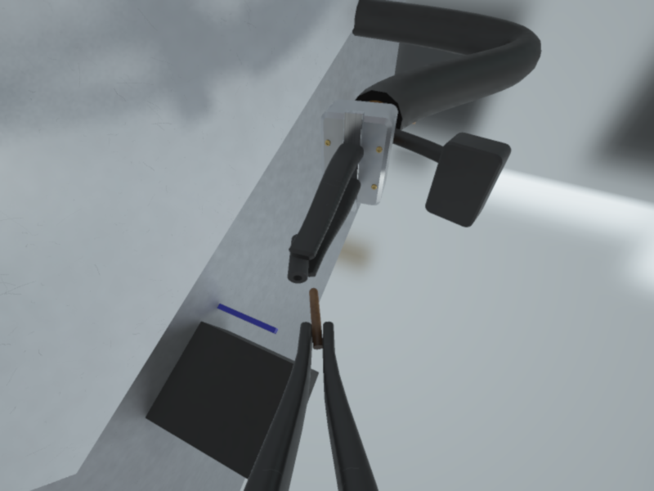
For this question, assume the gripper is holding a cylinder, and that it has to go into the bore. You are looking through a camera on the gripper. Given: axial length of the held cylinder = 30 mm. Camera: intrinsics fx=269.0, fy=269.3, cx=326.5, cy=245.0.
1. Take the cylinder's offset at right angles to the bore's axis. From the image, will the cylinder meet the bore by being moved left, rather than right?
Yes
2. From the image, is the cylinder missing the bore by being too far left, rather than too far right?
No
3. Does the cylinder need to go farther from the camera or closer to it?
Farther from the camera, by 6 mm.
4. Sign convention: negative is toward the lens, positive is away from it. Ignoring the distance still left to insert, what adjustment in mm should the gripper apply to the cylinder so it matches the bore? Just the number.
6
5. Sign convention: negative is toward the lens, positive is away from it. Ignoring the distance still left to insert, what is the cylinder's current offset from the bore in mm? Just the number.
-6
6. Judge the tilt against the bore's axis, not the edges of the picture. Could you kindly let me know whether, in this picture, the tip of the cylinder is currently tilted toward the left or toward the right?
The tip is tilted toward the left.
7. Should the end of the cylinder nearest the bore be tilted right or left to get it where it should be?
right
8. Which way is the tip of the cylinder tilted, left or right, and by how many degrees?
Left, 5 degrees
